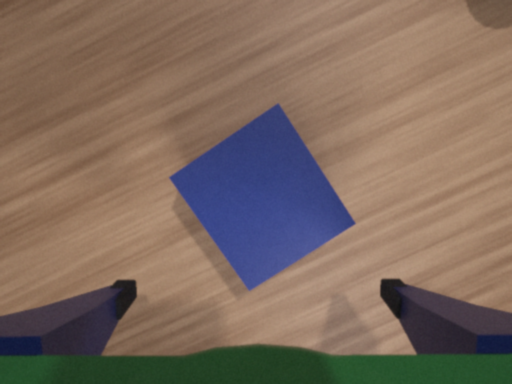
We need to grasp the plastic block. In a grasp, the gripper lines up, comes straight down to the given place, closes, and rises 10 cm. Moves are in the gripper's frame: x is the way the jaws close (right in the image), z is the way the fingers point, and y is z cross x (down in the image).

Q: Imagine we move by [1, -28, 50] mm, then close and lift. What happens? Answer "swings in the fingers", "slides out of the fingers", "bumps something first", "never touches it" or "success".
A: success

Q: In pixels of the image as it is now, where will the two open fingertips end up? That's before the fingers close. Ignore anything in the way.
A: [164, 198] and [353, 197]

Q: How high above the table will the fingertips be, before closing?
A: 10 mm

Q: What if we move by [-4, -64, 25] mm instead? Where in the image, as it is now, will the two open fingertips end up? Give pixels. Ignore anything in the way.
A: [138, 127] and [360, 126]

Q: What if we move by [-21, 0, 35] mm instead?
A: [116, 259] and [314, 258]

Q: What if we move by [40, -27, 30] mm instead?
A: [238, 208] and [447, 207]

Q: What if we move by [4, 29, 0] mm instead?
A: [150, 355] and [385, 354]
